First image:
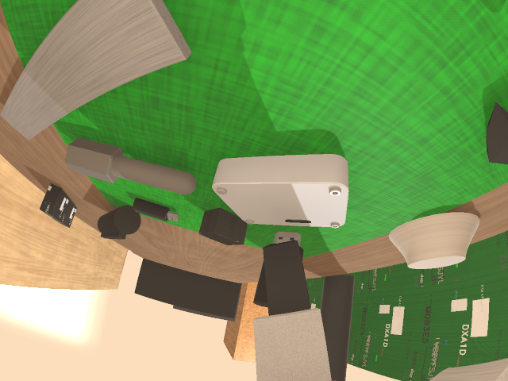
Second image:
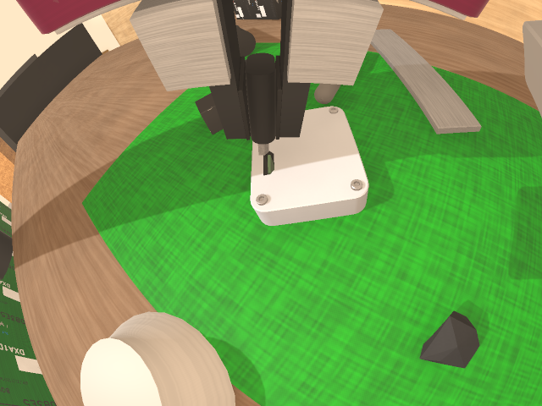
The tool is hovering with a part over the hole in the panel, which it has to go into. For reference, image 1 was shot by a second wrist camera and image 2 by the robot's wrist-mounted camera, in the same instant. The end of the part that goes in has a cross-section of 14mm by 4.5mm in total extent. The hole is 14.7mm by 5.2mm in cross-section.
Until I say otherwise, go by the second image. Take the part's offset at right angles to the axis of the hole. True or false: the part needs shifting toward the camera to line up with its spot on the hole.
True
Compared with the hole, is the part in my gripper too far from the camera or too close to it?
It's too far from the camera.
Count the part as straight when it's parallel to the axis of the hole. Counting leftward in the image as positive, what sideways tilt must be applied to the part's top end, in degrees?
13°
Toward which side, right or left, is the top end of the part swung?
right
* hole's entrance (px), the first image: (297, 221)
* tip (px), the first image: (288, 233)
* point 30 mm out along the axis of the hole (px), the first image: (291, 275)
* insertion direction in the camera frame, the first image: [0.17, -0.88, 0.44]
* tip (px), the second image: (263, 144)
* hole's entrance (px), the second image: (268, 162)
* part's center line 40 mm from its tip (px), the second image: (260, 64)
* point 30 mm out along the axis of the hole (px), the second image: (248, 112)
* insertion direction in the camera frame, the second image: [0.25, 0.51, 0.82]
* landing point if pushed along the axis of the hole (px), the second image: (268, 155)
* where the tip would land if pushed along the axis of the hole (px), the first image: (289, 221)
